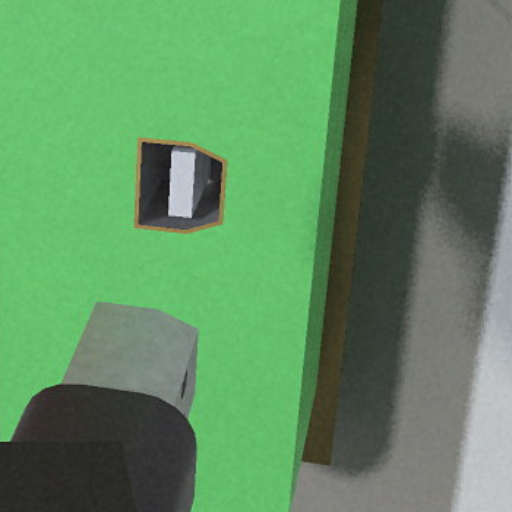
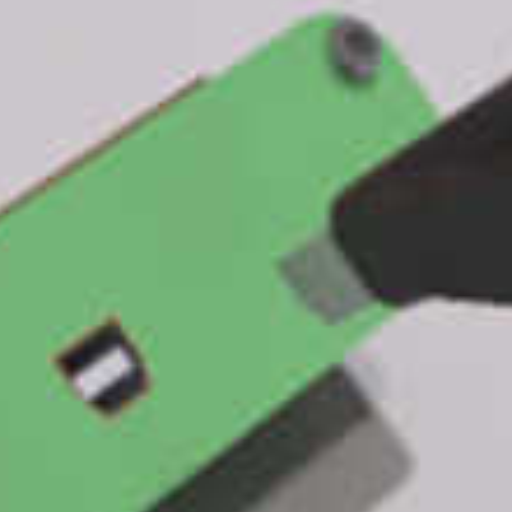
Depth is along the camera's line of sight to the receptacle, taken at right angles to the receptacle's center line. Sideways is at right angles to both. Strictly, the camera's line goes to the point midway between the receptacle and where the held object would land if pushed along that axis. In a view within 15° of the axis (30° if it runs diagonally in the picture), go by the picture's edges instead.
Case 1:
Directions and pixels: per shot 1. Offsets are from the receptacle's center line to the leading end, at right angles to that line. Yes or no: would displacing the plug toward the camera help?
No
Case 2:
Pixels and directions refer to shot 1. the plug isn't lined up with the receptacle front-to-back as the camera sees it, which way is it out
forward, toward the camera
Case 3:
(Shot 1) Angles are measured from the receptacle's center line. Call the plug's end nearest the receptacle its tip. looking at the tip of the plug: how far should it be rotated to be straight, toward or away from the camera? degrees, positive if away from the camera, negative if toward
+6°
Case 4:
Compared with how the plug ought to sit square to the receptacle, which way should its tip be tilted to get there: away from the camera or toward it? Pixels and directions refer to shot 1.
Away from the camera
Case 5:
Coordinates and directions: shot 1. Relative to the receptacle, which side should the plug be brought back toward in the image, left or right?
Left
